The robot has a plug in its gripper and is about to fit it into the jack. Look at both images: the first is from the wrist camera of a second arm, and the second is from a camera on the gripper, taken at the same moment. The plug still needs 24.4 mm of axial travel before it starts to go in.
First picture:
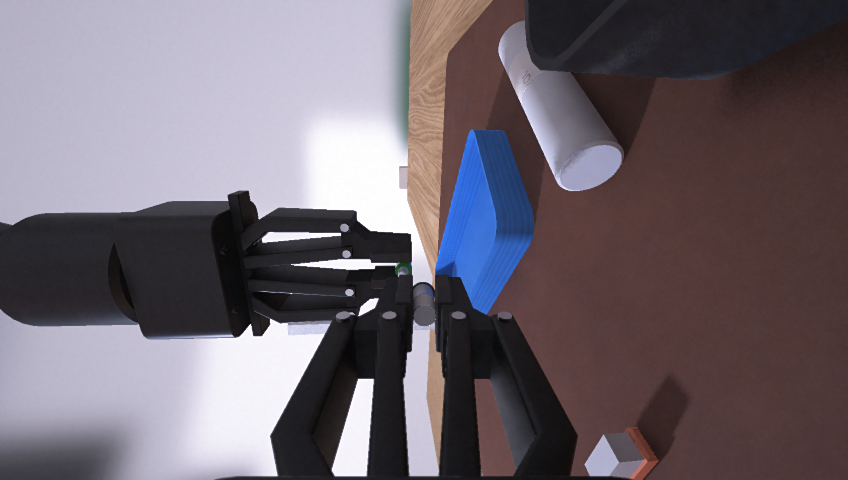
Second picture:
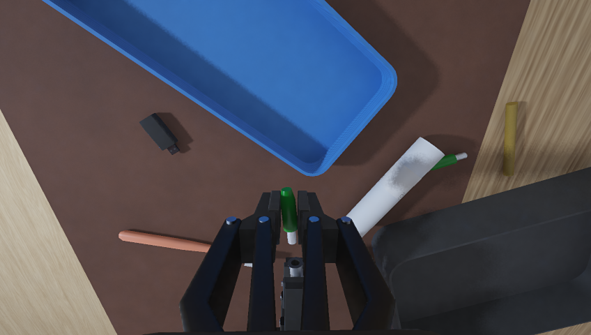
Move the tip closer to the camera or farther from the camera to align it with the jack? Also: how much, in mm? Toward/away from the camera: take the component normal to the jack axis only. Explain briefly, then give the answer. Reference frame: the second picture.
The second picture: tip at (292, 242), jack at (295, 262)
The first picture: tip at (402, 276), jack at (422, 293)
Let g be the gap along the axis, d the offset away from the second picture's camera, and s the offset to the right in the second picture
s ≈ -0.5 mm
In the second picture it looks 11.9 mm out along the axis: 0.75 g + 0.66 d = 11.9
In the first picture it looks -9.7 mm across the axis (right is positive): 0.99 d + 0.14 s = -9.7
Solving: g = 24.4 mm, d = -9.7 mm
Answer: 9.7 mm farther
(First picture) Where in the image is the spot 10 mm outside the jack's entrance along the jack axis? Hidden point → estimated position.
(422, 286)
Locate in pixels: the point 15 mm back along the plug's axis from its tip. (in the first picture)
(403, 268)
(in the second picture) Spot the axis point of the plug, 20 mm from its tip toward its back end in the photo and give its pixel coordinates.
(289, 215)
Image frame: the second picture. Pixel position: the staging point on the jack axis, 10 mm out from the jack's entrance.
(294, 251)
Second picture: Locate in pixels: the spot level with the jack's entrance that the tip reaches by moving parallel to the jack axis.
(295, 272)
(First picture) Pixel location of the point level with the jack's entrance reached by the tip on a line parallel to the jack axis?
(401, 293)
